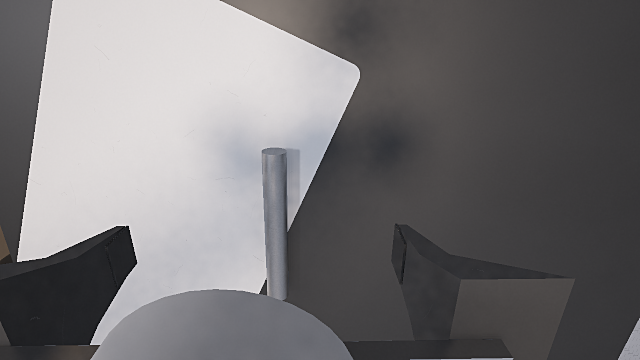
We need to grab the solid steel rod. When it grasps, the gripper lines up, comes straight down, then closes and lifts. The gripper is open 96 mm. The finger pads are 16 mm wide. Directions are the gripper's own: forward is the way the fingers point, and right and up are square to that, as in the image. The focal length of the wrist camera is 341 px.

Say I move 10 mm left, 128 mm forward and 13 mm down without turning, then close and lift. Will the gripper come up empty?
Yes.

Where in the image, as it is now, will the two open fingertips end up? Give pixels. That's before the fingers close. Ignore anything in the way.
(207, 161) and (339, 161)
